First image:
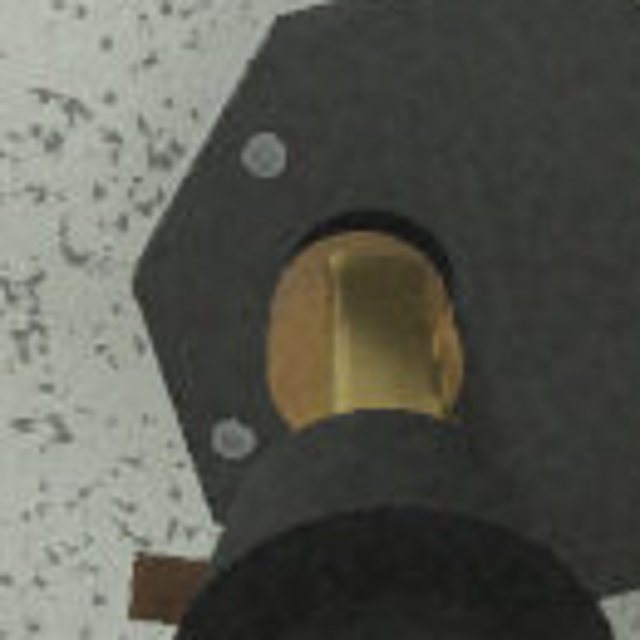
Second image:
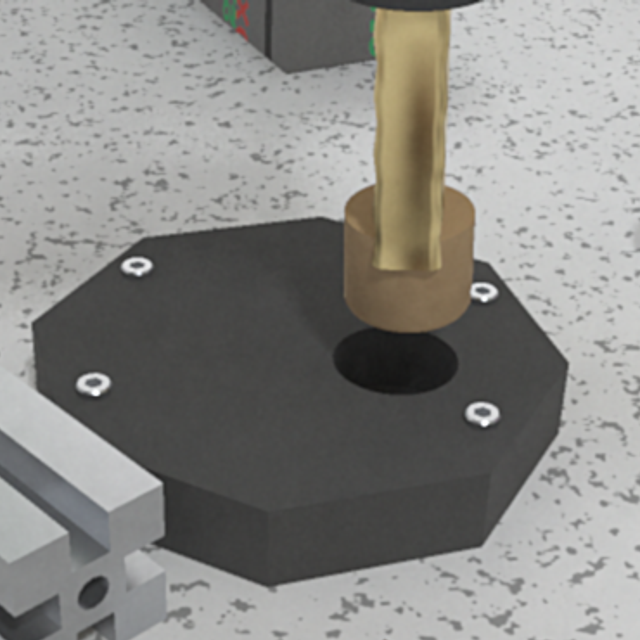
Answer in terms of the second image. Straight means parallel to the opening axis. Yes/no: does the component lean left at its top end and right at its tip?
yes

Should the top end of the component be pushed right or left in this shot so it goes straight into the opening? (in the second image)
Right.

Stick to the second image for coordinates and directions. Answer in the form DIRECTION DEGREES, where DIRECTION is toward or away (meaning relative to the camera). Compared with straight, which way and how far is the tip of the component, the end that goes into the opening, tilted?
away 2

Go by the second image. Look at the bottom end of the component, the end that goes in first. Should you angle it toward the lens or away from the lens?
toward

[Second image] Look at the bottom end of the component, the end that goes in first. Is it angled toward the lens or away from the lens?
away

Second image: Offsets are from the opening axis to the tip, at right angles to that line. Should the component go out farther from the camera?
Yes

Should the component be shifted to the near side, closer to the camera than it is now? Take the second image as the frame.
No

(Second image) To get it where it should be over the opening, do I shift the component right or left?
left

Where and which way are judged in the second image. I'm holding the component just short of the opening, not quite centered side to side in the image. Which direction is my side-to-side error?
Rightward.

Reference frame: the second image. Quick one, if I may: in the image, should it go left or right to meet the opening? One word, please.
left
